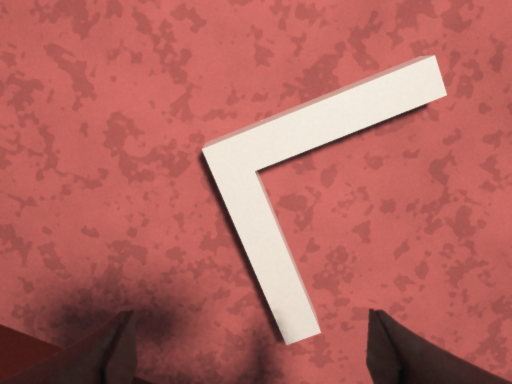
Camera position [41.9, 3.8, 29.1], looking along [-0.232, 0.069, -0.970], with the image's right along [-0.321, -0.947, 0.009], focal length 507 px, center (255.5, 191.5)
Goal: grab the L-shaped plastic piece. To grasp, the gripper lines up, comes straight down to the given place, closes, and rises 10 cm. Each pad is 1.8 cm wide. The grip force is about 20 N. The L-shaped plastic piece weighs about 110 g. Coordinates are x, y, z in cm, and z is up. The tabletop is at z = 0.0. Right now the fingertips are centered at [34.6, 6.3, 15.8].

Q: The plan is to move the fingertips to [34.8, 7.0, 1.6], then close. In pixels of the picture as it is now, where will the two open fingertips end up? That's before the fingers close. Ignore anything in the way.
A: [179, 207] and [298, 207]

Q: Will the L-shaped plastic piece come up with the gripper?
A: Yes
